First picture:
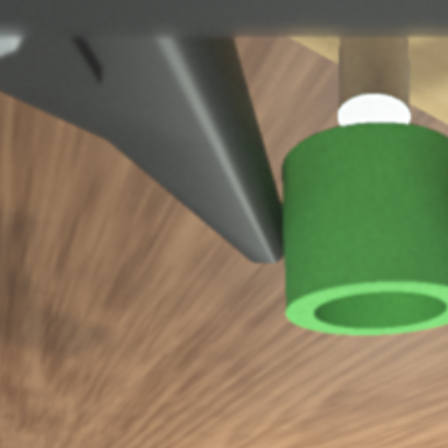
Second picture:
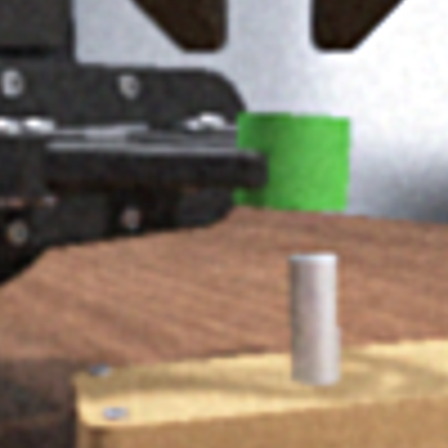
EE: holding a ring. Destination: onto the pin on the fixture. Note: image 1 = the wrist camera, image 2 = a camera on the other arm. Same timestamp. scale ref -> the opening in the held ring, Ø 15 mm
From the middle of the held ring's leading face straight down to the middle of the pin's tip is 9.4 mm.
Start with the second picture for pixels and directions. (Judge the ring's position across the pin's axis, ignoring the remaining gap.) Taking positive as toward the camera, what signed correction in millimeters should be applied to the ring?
+2.4 mm
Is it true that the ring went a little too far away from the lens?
Yes
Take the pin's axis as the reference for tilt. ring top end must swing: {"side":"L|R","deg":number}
{"side":"L","deg":5.2}
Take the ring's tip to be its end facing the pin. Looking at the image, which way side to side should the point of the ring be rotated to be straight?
Right
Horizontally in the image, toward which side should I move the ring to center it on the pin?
The right.
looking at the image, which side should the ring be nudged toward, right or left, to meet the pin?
right
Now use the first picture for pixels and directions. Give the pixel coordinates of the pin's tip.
[373, 117]
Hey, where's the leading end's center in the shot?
[373, 167]
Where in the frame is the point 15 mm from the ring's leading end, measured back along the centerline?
[379, 293]
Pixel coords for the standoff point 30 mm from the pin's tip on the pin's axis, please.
[373, 350]
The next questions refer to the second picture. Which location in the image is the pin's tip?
[311, 257]
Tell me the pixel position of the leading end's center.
[290, 206]
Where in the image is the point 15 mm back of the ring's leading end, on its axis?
[295, 125]
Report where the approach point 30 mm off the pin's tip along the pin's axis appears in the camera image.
[306, 93]
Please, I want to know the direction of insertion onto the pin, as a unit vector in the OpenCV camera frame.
[0.04, 0.99, 0.12]
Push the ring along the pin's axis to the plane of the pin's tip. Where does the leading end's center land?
[292, 256]
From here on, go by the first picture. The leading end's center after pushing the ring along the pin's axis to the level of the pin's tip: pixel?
[373, 95]
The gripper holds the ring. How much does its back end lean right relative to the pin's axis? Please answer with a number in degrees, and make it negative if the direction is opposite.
2.8
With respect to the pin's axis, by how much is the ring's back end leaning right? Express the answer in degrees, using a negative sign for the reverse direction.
2.8
